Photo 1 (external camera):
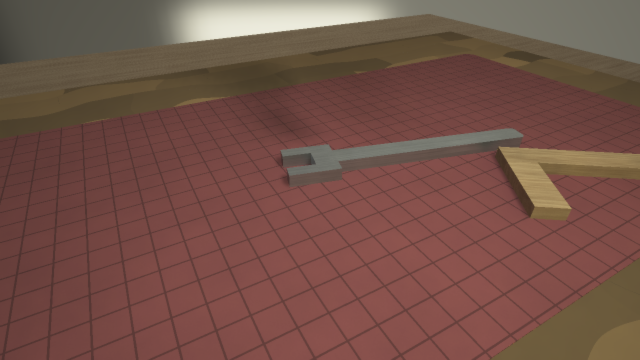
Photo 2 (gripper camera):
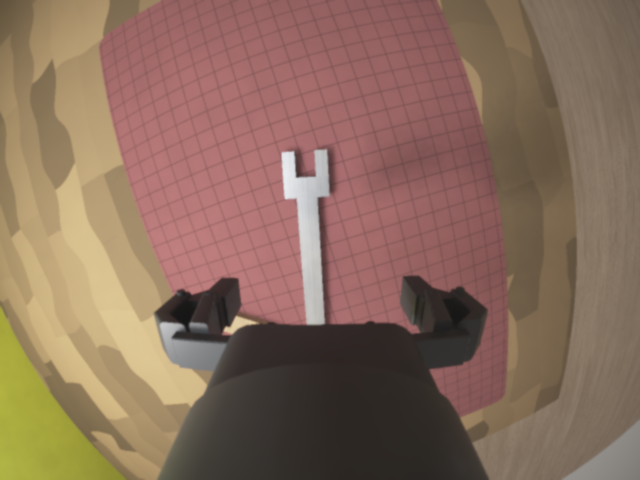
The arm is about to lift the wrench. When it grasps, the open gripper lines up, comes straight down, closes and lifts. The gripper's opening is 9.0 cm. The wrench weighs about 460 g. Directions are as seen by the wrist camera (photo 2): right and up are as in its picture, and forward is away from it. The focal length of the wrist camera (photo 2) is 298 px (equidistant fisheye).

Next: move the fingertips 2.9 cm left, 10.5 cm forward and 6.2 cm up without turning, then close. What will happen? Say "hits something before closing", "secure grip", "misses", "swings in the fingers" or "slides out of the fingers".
misses

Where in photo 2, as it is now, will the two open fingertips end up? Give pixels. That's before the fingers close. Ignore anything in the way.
(240, 204) and (338, 202)
